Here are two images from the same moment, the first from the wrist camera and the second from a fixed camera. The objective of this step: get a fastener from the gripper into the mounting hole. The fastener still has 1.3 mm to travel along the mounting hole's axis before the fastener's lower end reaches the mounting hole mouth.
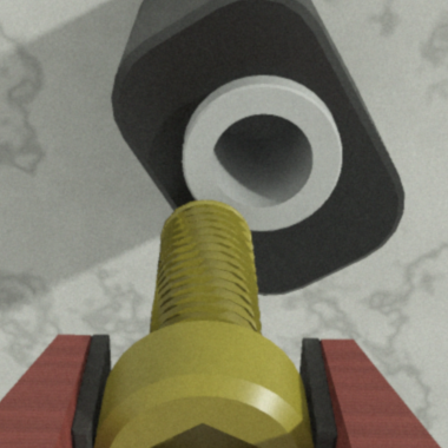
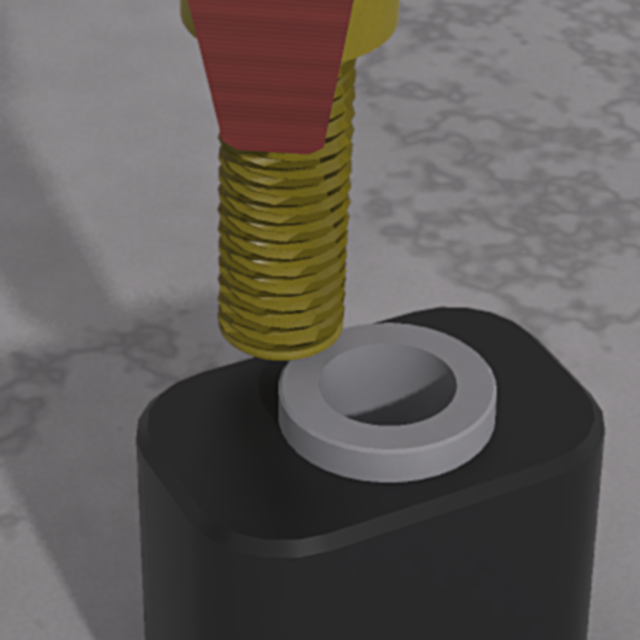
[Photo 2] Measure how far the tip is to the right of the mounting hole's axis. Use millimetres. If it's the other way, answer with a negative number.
-13
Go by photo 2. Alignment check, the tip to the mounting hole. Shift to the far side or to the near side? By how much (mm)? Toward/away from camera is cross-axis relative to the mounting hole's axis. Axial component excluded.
Near side, 10 mm
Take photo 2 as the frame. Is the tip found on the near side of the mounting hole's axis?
No
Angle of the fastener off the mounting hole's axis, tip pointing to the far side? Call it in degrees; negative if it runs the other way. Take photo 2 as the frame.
0
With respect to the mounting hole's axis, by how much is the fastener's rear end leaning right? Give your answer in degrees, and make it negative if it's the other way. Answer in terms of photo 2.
1
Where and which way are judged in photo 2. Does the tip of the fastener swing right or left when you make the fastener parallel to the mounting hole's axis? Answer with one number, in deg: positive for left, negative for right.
-1
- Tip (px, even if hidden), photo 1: [206, 239]
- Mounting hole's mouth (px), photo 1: [262, 162]
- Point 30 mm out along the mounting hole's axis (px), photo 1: [273, 253]
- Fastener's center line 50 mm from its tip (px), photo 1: [204, 438]
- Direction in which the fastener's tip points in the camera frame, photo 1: [0.00, -0.47, 0.88]
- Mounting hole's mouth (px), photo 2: [388, 383]
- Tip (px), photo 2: [280, 325]
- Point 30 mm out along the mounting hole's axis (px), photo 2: [393, 173]
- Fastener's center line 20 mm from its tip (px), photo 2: [284, 189]
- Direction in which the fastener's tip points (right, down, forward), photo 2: [-0.09, 0.83, 0.56]
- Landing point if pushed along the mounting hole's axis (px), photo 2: [280, 334]
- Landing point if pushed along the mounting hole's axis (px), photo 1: [206, 235]
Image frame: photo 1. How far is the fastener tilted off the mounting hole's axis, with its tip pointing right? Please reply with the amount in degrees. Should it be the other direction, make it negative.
0
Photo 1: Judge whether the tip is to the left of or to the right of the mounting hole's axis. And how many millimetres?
Left, 10 mm
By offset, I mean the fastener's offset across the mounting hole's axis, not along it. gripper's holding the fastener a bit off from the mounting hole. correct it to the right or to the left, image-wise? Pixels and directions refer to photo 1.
to the right
